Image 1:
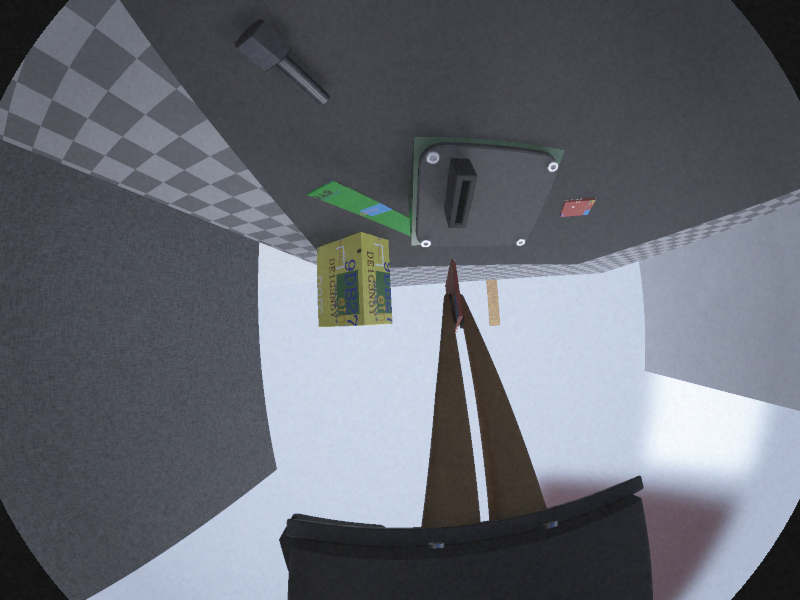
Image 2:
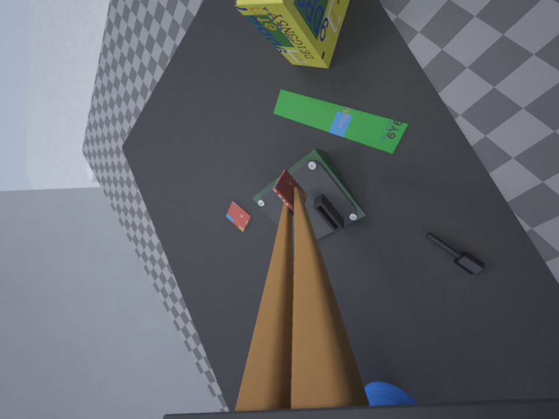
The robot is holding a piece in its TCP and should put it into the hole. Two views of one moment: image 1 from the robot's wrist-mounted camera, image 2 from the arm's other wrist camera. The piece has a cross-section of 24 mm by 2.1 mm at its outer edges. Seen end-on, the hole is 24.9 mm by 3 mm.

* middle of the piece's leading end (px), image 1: [449, 273]
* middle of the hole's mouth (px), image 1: [462, 204]
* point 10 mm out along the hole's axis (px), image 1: [467, 219]
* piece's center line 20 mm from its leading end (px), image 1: [453, 305]
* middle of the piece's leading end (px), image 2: [295, 182]
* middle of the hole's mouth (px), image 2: [328, 218]
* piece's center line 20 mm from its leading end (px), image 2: [290, 194]
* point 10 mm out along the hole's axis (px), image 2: [327, 225]
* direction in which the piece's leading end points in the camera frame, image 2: [0.22, -0.49, 0.85]
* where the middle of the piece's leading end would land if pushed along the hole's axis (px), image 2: [297, 178]
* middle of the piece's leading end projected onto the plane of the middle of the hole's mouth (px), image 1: [447, 261]
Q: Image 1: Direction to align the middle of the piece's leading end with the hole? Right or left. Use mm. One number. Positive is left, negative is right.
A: -13.8
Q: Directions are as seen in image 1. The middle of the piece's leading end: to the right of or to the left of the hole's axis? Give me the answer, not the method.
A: left
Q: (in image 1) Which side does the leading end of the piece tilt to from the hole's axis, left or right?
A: right
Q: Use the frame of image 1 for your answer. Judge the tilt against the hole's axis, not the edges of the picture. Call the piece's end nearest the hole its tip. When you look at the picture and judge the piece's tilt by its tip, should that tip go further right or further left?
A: The tip should go further left.
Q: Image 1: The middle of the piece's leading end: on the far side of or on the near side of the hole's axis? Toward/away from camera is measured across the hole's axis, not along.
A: far side
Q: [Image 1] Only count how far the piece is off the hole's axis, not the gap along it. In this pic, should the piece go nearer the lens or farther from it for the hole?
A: Nearer
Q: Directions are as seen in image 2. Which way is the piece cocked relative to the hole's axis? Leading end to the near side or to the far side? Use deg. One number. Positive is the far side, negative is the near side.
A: 2.2
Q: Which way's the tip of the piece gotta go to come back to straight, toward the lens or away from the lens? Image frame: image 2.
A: Toward
